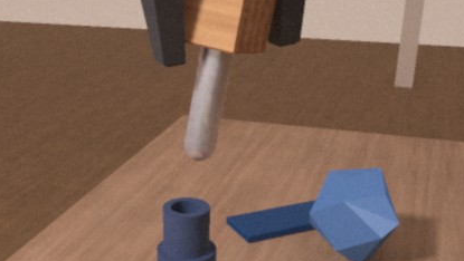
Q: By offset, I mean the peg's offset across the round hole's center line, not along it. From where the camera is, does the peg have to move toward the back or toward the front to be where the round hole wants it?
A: back

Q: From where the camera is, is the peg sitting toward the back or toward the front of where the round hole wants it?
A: front

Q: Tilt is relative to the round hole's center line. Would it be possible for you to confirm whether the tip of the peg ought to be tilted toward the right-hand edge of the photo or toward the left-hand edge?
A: It ought to be tilted toward the right-hand edge.

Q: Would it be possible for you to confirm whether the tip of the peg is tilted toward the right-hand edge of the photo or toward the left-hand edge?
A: It is tilted toward the left-hand edge.

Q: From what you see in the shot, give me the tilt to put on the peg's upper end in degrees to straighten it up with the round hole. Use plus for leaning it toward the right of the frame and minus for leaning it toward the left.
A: -10.0°

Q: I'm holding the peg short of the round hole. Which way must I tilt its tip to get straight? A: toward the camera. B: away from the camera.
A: B

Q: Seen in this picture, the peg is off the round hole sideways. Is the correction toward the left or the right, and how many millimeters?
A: Toward the left, 3.0 mm

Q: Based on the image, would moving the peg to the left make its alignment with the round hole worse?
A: No
